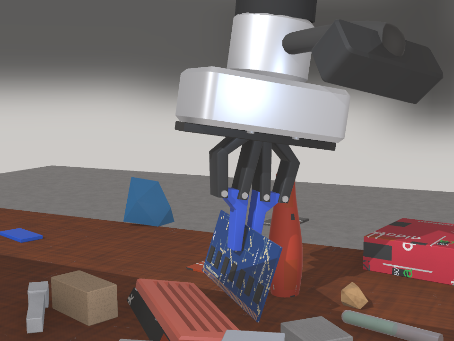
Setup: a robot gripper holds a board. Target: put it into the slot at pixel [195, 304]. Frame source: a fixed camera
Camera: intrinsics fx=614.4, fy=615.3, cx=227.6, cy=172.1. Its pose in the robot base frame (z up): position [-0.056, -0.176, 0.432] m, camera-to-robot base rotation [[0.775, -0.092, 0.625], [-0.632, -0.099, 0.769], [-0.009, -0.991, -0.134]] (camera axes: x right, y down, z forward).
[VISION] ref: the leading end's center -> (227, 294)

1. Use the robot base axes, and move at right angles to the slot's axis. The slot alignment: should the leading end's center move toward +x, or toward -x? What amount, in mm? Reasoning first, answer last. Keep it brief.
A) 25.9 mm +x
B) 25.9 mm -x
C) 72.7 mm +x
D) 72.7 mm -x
Move to the right ≈ -20.2 mm, along [0.74, -0.65, -0.18]
Move away from the viewer ≈ -16.9 mm, along [0.65, 0.76, -0.07]
x: -20.2 × 0.74 + -16.9 × 0.65 = -25.9 mm
=> B
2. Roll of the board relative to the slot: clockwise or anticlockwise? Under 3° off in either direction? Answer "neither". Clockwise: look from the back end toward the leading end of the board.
anticlockwise
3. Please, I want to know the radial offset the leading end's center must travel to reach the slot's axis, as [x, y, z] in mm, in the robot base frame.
[-25.8, 0.2, 4.9]
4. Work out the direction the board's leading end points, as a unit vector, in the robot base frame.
[-0.28, 0.14, -0.95]
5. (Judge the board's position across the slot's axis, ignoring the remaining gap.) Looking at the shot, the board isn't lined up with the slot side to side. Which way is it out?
Right
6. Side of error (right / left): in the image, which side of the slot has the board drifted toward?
Right
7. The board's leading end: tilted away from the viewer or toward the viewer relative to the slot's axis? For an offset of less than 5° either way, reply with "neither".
neither
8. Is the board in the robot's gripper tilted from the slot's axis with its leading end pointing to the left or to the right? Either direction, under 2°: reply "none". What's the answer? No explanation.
left
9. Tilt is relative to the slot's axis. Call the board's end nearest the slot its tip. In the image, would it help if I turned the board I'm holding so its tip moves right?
Yes
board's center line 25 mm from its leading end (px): (237, 260)
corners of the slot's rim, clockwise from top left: (174, 282), (179, 283), (223, 331), (217, 331)
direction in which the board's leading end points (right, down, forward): [-0.29, 0.95, 0.06]
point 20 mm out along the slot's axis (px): (201, 275)
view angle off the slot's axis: 74°
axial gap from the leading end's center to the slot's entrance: 6.5 mm
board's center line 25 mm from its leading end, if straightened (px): (233, 259)
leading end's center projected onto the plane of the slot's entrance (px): (225, 303)
